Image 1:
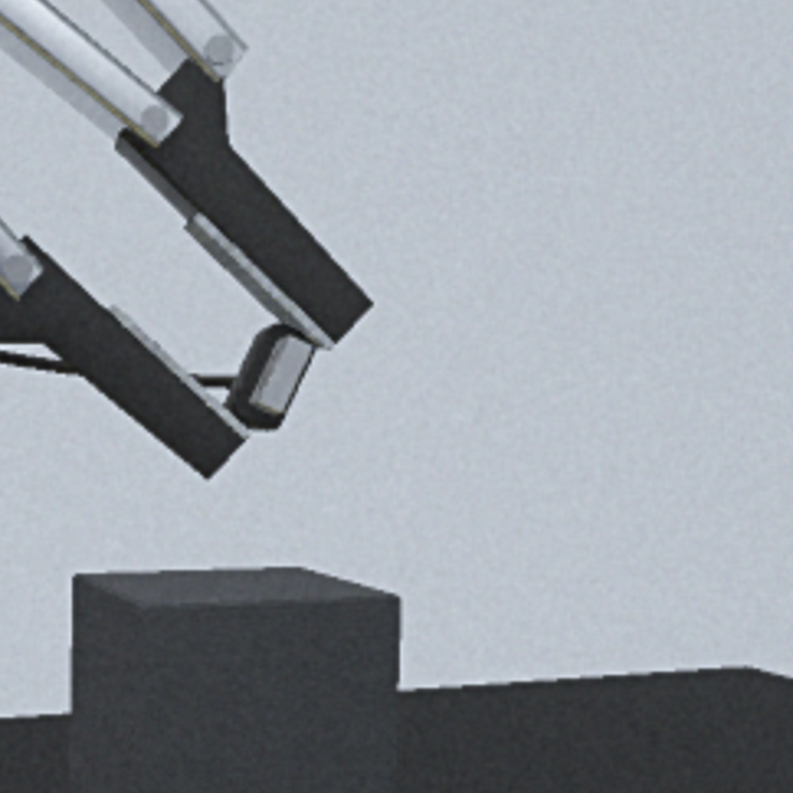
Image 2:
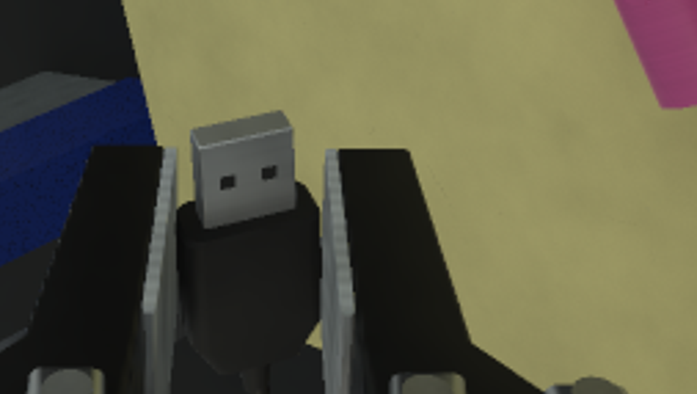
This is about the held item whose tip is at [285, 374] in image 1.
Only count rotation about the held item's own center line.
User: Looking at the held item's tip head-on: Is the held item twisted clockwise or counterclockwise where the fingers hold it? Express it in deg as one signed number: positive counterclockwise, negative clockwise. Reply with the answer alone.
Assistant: 18
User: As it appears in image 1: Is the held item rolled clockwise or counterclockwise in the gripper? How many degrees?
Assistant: Counterclockwise, 18°
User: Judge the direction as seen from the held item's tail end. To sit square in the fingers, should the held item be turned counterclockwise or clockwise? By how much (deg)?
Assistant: Counterclockwise, 18°
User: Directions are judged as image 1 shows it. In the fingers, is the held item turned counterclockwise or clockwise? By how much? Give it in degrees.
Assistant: Counterclockwise, 18°
